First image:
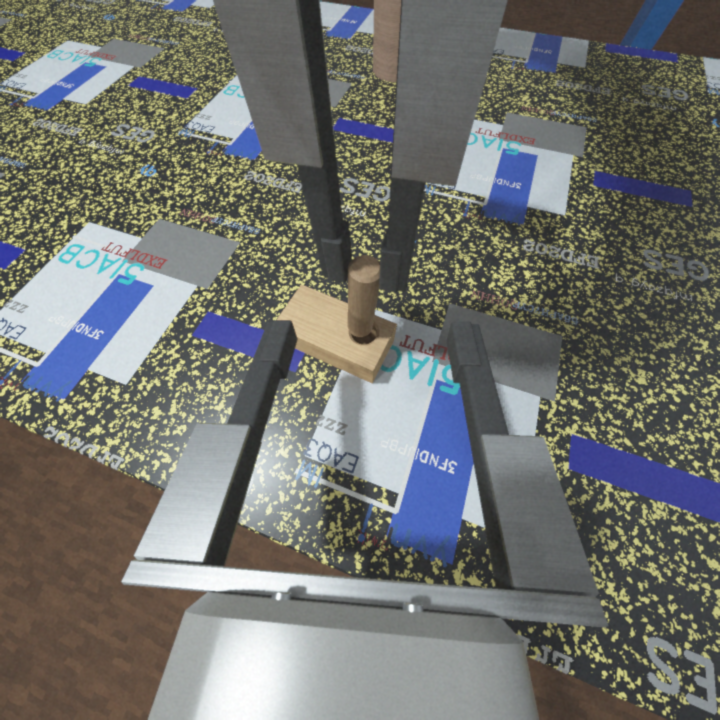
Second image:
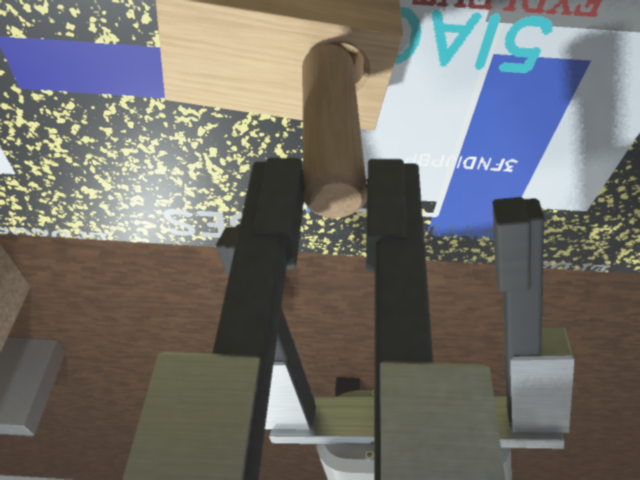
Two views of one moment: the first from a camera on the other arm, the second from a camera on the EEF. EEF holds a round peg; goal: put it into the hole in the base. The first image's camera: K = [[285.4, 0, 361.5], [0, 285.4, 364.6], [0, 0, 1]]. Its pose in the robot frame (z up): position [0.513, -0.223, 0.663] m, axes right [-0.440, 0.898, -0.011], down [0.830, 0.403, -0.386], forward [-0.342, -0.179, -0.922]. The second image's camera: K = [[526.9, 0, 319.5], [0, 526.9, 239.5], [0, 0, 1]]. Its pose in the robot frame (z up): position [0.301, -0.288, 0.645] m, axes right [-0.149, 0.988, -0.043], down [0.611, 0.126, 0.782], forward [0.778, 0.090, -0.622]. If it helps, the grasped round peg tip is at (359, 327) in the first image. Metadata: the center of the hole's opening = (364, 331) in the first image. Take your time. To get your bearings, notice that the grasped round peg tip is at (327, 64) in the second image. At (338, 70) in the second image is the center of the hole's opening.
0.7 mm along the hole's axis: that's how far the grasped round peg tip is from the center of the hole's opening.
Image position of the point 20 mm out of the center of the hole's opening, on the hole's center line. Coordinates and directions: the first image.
(363, 317)
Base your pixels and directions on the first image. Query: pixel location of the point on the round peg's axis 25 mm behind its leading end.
(361, 309)
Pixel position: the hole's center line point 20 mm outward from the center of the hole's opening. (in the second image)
(337, 102)
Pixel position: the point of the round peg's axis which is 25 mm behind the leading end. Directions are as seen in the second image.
(330, 106)
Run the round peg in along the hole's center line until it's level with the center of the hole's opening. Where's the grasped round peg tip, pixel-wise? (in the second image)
(327, 63)
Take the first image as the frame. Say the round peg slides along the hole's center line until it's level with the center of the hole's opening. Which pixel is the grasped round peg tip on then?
(359, 327)
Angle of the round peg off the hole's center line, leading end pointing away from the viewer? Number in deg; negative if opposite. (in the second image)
-0.4
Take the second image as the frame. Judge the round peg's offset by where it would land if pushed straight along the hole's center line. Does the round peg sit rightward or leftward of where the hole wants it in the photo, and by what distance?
Leftward, 4 mm
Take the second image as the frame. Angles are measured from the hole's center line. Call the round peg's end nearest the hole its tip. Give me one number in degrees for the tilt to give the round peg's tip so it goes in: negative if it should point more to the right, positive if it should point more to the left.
-4.0°
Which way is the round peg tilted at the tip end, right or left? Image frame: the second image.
Left
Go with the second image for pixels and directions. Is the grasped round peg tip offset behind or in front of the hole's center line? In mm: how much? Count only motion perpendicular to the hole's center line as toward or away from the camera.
3 mm in front
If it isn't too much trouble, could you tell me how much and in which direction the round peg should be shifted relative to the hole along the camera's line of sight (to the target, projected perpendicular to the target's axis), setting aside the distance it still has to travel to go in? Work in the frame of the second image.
3 mm away from the camera
